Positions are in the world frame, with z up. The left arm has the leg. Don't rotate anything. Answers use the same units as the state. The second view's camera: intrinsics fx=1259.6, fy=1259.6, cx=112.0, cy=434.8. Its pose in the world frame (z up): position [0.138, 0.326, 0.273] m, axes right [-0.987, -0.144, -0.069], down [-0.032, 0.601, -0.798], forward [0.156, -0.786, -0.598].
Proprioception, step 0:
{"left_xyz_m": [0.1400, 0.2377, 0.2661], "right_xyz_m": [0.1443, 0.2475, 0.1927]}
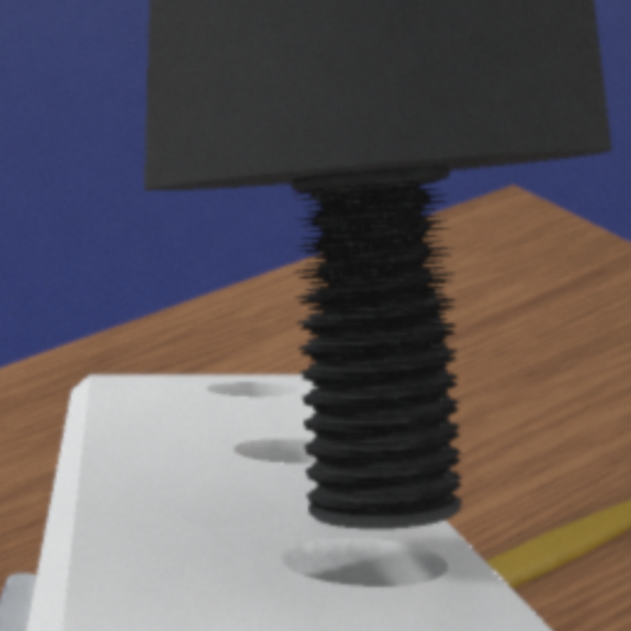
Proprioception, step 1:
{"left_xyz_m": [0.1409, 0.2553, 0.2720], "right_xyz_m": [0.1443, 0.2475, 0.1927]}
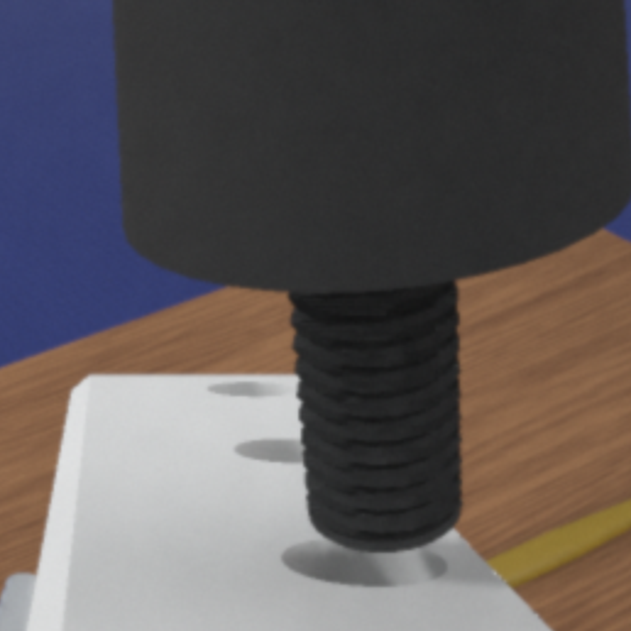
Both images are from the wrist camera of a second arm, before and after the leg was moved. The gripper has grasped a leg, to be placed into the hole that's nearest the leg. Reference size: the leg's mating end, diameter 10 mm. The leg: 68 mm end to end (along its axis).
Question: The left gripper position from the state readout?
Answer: [0.1409, 0.2553, 0.2720]
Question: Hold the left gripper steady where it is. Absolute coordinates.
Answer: [0.1409, 0.2553, 0.2720]
